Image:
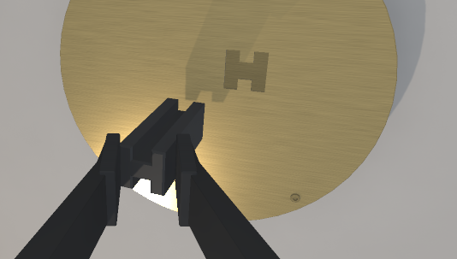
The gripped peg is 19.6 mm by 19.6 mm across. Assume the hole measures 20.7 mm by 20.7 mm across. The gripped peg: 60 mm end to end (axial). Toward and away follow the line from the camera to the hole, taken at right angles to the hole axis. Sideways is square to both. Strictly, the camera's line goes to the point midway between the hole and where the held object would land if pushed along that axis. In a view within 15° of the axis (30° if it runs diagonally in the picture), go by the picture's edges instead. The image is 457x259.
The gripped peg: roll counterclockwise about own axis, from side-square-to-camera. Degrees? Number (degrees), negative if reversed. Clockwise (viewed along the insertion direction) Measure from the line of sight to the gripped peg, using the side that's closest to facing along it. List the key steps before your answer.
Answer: Across its leading end, its midline runs from [169, 115] to [202, 120]
Square to the camera, that would run from [172, 106] to [199, 129]
So it's rolled about 34° counterclockwise
Final answer: 34

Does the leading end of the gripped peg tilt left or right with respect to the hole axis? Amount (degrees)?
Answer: right, 5°

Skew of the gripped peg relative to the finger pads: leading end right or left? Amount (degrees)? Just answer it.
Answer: right, 22°

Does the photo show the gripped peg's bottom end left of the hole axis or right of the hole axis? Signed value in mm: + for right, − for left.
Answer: -16.8

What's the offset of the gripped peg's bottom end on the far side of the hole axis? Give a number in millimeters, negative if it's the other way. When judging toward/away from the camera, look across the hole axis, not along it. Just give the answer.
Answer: 31.1

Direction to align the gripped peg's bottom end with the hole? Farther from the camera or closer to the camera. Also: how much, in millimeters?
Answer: closer, 31.1 mm

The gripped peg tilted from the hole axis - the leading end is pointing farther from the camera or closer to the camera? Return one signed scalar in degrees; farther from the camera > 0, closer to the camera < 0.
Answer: 1
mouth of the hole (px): [245, 71]
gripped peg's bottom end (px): [185, 117]
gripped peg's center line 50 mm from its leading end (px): [150, 159]
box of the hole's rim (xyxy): [223, 49, 268, 92]
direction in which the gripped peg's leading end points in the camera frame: [0.37, -0.37, 0.85]
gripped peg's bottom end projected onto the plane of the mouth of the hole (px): [191, 107]
